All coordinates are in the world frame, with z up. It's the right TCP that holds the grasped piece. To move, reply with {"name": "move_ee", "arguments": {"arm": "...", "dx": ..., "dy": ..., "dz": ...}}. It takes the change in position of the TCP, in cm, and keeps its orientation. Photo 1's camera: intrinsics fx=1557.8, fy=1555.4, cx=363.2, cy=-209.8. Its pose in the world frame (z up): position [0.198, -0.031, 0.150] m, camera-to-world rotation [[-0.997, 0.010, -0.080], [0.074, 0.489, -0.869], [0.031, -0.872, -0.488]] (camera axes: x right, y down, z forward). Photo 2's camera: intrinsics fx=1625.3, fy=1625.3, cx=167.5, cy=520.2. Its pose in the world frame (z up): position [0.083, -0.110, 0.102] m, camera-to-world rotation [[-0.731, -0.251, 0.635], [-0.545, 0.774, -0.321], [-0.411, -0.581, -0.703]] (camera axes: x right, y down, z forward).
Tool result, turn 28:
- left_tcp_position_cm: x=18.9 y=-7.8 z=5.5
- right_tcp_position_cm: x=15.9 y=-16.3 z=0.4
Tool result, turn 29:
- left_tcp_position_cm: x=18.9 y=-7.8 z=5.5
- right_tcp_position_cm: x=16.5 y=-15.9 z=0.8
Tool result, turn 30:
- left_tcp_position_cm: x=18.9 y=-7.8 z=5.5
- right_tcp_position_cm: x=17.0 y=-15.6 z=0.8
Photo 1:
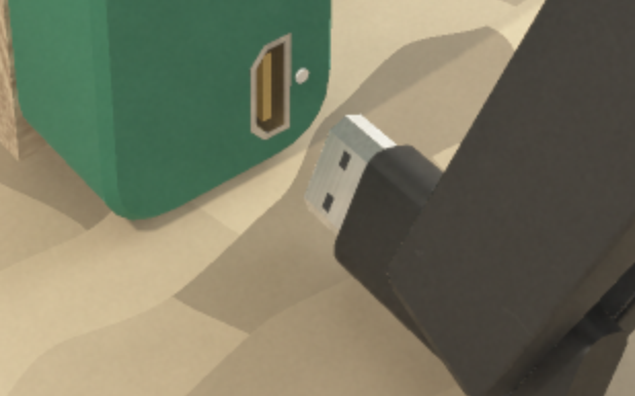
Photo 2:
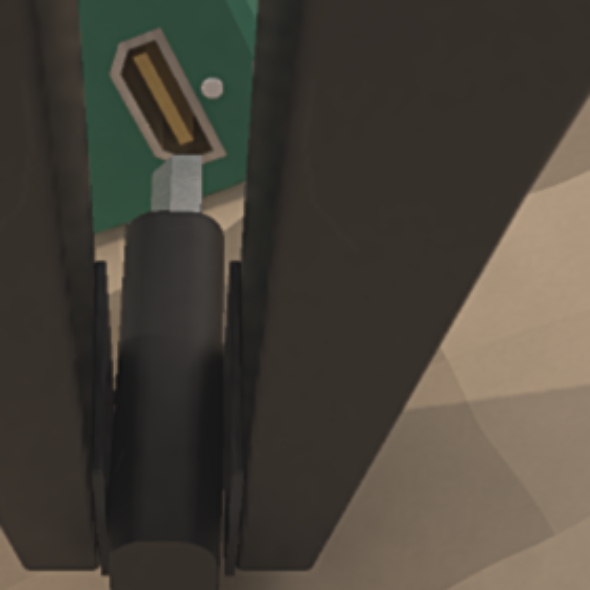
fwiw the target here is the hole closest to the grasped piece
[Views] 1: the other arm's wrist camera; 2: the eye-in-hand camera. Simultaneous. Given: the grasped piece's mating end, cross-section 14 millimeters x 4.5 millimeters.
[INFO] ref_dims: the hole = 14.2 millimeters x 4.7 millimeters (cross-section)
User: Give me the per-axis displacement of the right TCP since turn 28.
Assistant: x=1.1 y=0.7 z=0.4
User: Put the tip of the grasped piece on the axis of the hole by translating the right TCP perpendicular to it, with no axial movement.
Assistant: {"name": "move_ee", "arguments": {"arm": "right", "dx": 0.0, "dy": 0.0, "dz": 0.4}}
